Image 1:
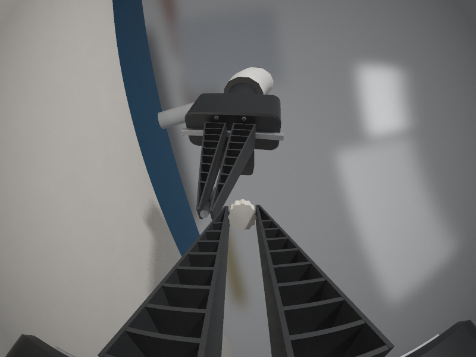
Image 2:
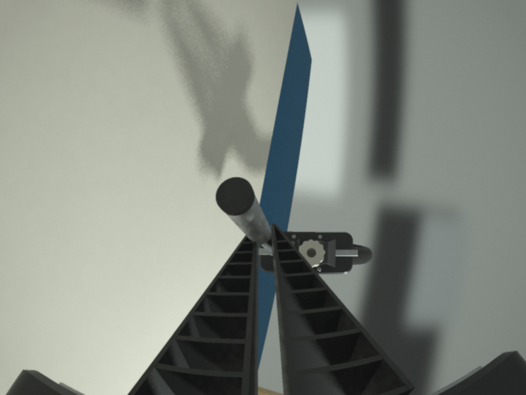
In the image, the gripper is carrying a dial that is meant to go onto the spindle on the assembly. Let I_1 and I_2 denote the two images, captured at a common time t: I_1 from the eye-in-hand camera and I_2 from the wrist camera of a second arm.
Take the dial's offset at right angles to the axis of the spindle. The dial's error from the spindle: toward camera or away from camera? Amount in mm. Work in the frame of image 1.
Toward camera, 12.2 mm.

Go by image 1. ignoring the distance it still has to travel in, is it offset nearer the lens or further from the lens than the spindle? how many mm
nearer the lens, 12.2 mm
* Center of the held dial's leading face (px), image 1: (242, 211)
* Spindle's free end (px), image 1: (204, 214)
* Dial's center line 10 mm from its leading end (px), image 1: (242, 215)
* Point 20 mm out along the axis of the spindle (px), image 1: (199, 222)
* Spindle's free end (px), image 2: (269, 247)
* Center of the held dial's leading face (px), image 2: (311, 252)
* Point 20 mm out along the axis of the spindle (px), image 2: (272, 251)
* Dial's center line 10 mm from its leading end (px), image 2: (310, 254)
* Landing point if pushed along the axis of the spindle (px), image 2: (311, 251)
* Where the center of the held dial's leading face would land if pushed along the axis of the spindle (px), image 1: (242, 210)
